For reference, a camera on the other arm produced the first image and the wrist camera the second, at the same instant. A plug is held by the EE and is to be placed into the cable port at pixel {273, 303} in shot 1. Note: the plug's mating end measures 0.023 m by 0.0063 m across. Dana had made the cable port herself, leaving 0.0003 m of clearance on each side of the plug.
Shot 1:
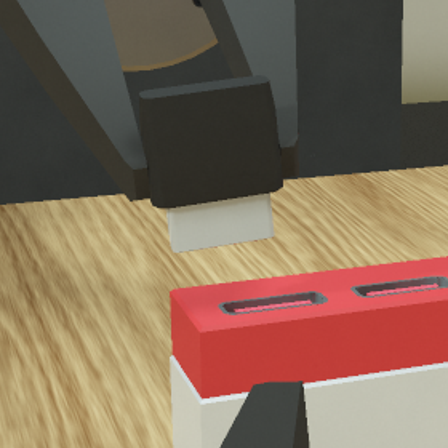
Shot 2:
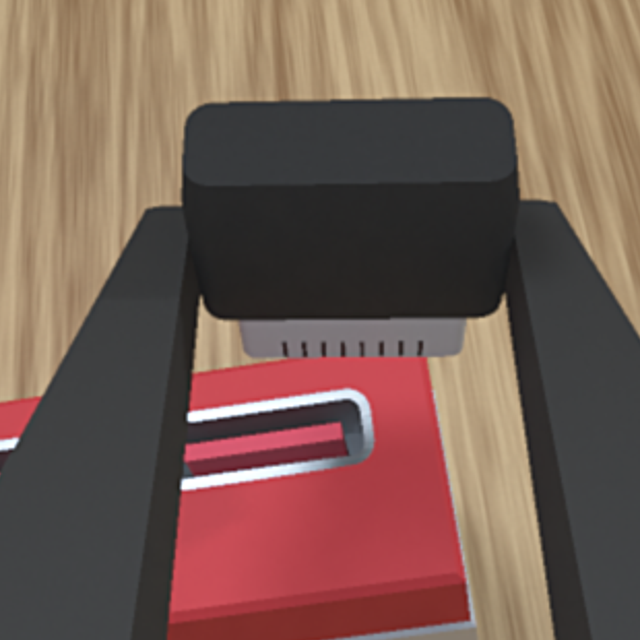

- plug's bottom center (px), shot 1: [222, 241]
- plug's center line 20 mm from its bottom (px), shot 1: [212, 155]
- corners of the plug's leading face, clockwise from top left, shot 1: [170, 245], [270, 229], [275, 237], [173, 254]
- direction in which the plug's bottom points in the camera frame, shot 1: [0.08, 0.94, 0.34]
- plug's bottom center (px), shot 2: [352, 330]
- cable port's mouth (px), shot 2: [261, 439]
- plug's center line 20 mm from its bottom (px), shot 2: [350, 234]
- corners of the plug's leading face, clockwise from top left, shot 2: [244, 304], [460, 302], [464, 357], [242, 359]
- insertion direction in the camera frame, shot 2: [0.15, 0.59, 0.79]
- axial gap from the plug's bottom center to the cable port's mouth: 17 mm
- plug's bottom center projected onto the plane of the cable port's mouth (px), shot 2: [367, 395]
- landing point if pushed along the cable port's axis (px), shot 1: [224, 314]
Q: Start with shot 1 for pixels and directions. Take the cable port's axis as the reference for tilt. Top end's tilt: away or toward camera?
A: toward
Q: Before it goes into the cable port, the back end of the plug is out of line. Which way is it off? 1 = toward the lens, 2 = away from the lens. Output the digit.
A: 1
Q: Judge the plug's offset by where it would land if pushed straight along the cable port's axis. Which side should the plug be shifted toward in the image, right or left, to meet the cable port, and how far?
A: Right, 11 mm
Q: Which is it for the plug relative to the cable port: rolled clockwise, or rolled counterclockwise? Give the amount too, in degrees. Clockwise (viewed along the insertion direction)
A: 6° clockwise
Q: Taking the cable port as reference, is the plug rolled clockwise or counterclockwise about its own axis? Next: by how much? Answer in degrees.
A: 6° clockwise
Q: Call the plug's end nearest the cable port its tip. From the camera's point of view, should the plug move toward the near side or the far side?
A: Toward the far side.
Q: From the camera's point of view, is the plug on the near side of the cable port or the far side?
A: The near side.
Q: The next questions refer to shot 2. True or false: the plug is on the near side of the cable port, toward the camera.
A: False
